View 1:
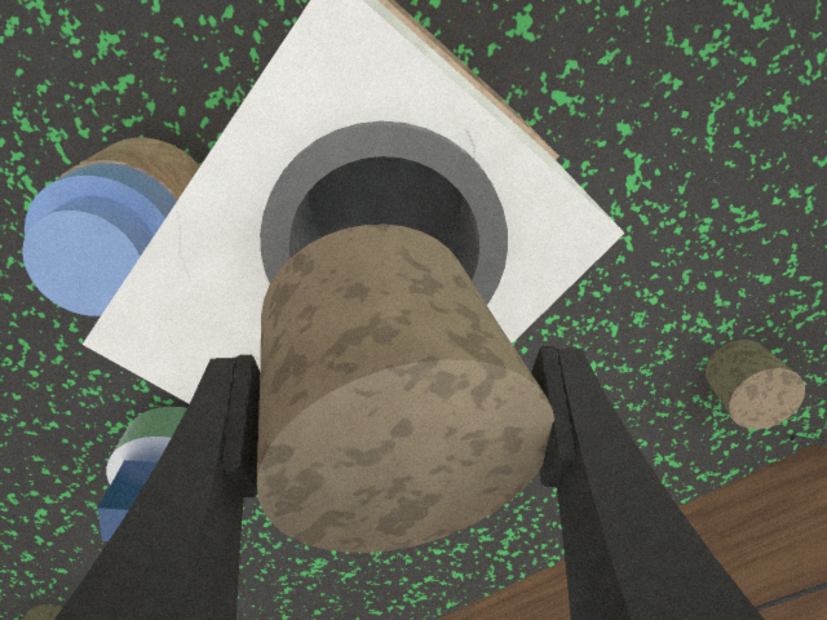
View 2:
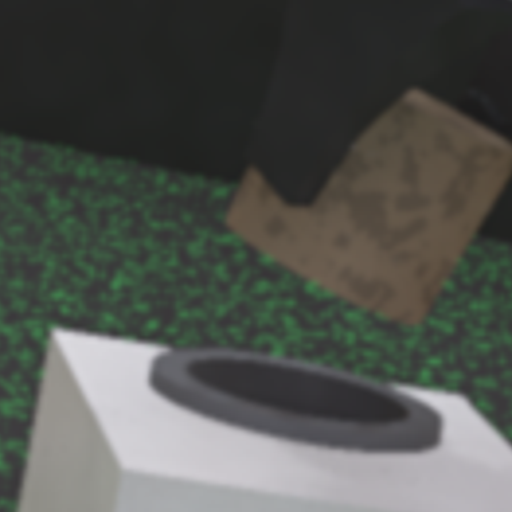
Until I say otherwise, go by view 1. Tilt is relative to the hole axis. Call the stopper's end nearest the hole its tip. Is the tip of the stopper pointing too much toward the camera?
Yes
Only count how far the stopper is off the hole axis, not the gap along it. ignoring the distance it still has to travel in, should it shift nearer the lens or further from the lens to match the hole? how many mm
nearer the lens, 2.5 mm
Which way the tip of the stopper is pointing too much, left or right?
It points too much to the left.
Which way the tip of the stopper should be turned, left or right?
It should be turned to the right.
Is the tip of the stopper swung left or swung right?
It's swung left.
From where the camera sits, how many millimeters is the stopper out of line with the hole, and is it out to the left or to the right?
2.2 mm, to the left
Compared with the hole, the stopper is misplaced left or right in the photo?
Left
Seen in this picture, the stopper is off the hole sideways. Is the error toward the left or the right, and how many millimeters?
Toward the left, 2.2 mm
